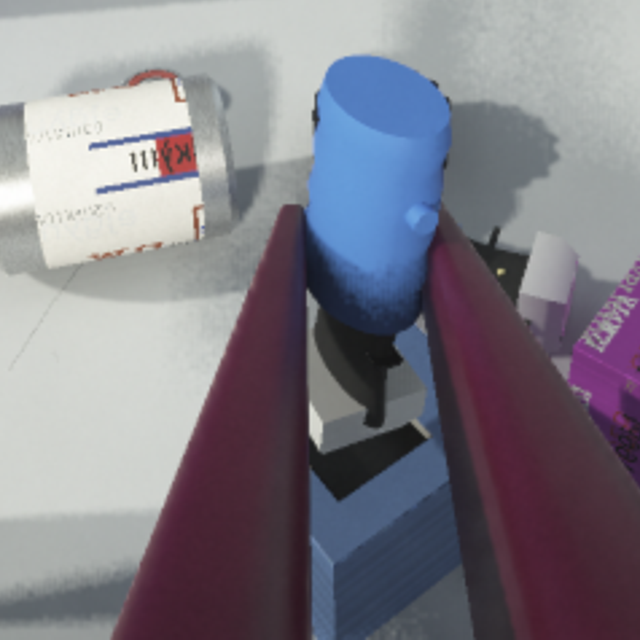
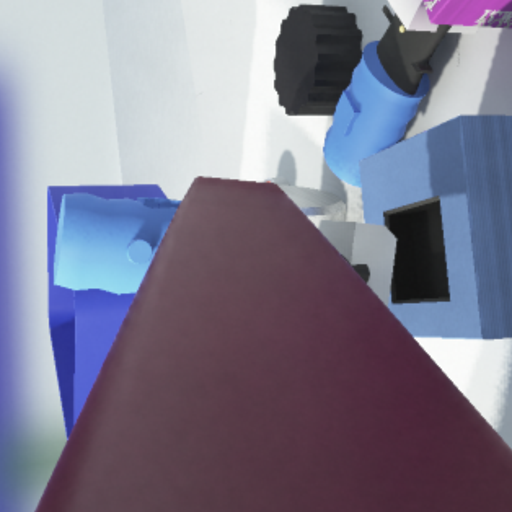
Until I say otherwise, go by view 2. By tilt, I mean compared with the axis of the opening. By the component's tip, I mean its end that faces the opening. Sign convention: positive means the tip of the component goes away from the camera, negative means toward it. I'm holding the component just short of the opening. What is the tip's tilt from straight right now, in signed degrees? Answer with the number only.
-2

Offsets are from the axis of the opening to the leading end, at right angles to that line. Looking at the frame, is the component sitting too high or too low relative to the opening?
Too low

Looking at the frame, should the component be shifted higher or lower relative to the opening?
Higher

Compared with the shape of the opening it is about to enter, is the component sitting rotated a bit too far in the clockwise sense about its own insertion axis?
Yes

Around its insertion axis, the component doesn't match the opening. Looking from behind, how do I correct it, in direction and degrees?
Counter-clockwise by 10°

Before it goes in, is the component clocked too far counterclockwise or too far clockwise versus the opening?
clockwise

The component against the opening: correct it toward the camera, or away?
away

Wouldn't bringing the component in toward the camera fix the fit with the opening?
No

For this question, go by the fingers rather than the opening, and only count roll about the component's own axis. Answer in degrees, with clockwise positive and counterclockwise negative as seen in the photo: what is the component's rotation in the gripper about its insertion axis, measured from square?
-26°

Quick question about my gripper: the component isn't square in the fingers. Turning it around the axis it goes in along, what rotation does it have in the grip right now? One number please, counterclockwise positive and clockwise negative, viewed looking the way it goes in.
26°

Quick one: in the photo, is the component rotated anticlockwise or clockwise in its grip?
It's rotated anticlockwise in its grip.

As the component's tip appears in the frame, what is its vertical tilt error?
Tip tilted down

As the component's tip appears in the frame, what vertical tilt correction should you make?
Tip tilted up
